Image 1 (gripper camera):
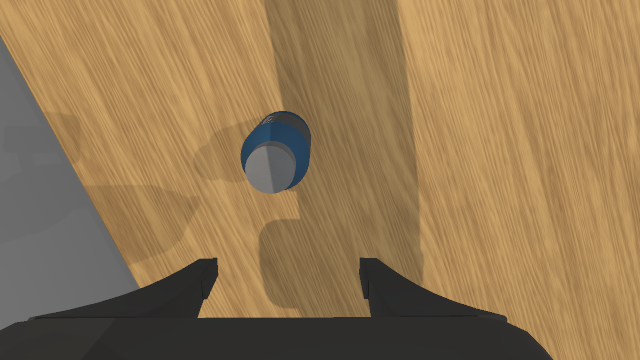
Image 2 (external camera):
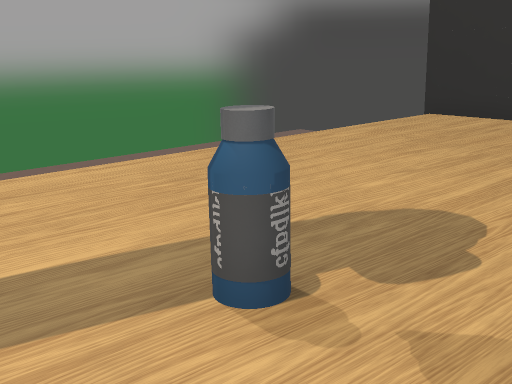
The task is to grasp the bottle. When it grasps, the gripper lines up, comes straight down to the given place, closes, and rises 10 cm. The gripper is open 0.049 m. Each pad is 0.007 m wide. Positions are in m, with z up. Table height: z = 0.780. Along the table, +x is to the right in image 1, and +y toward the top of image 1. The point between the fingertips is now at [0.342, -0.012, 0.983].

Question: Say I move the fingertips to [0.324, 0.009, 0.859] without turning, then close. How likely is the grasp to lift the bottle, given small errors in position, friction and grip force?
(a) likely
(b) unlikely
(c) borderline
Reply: b

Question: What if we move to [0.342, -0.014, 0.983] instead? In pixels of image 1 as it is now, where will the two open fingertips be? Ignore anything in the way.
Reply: [218, 272] and [359, 271]

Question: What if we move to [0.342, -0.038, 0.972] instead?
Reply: [228, 314] and [354, 314]
